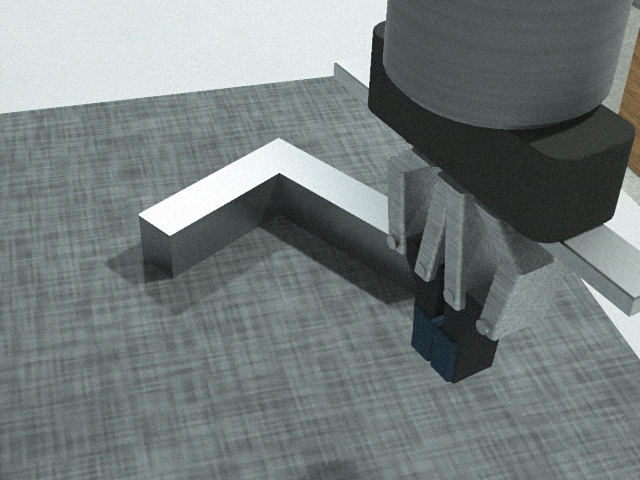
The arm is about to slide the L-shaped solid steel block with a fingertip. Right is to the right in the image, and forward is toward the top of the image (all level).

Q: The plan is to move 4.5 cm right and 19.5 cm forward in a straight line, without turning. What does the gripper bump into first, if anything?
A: Nothing
